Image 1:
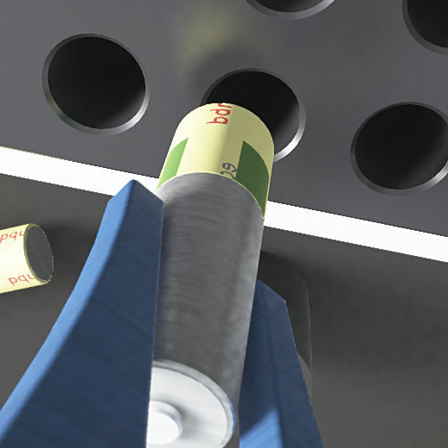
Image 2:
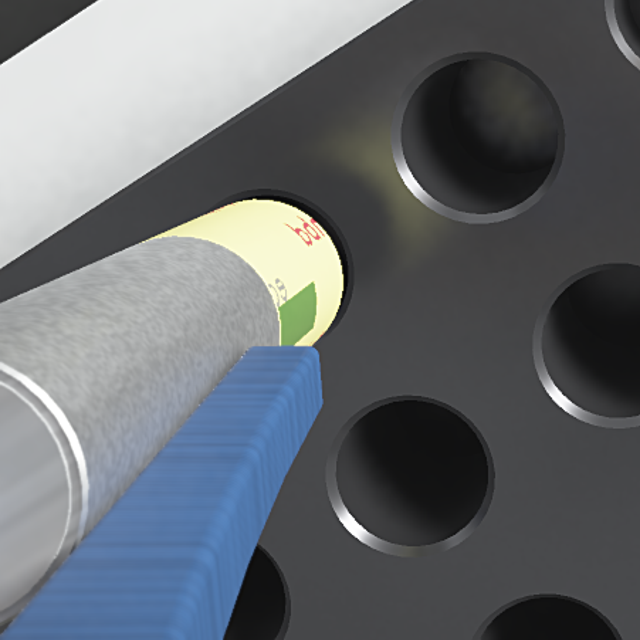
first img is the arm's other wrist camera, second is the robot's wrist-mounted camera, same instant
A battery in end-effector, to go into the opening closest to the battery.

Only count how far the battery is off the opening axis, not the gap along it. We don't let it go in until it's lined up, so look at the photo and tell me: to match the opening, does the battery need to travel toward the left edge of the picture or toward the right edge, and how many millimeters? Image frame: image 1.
Toward the right edge, 3.7 mm

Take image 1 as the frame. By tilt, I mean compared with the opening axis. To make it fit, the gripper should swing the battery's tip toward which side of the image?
Left

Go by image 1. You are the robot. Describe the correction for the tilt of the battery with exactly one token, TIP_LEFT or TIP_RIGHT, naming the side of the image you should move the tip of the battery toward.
TIP_LEFT

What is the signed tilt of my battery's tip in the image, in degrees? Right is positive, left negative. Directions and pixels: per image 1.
4°
